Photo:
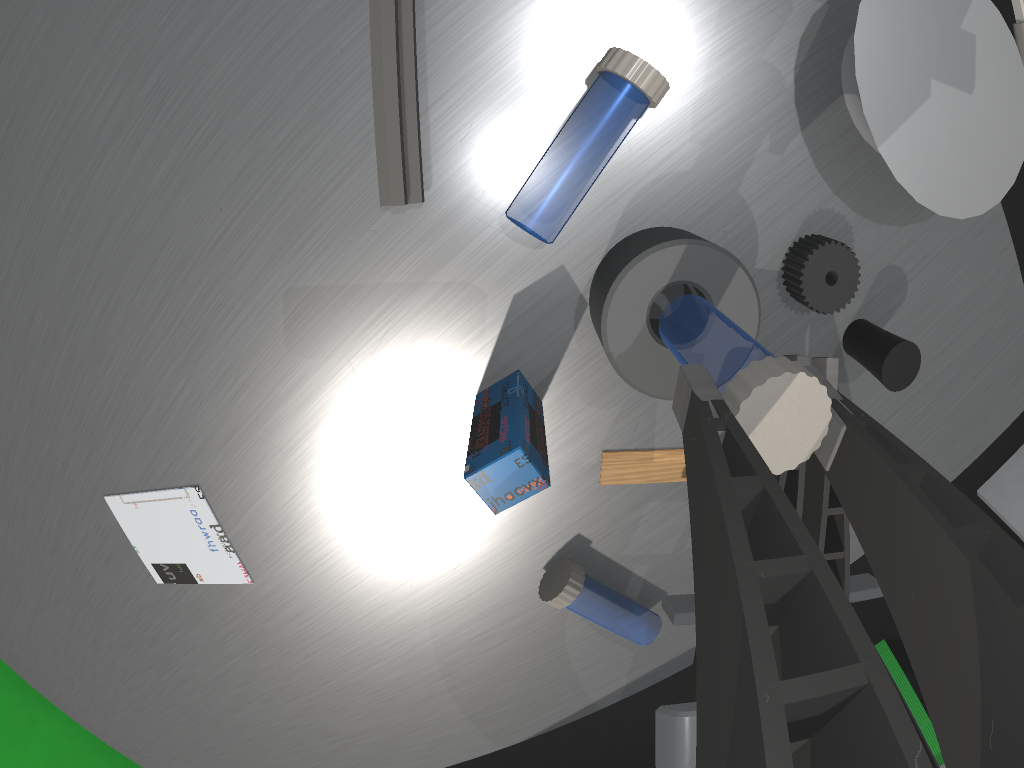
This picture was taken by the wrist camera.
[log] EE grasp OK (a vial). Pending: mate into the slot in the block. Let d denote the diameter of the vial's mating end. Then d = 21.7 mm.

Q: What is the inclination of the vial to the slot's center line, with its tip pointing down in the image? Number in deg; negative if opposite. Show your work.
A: Tip at (687, 323)
50 mm back along its center line: (741, 379)
If it were straight, that would be at (740, 380)
The difference has a component of 0.6 px up in the image
At about 3.45 px/mm, that's 0.6 / 3.45 = 0.2 mm
Its tail end leans asin(0.2 / 50) = 0° that way
Final answer: 0
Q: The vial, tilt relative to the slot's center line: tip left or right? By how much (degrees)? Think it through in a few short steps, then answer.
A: Tip at (687, 323)
50 mm back along its center line: (741, 379)
If it were straight, that would be at (740, 380)
The difference has a component of 0.4 px right
At about 3.27 px/mm, that's 0.4 / 3.27 = 0.1 mm
Its tail end leans asin(0.1 / 50) = 0° that way
Final answer: 0 degrees
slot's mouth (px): (681, 315)
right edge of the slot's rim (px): (710, 316)
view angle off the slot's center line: 24 degrees
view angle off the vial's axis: 25 degrees
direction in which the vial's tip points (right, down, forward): [0.00, -0.40, 0.91]
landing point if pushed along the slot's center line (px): (681, 317)
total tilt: 0 degrees
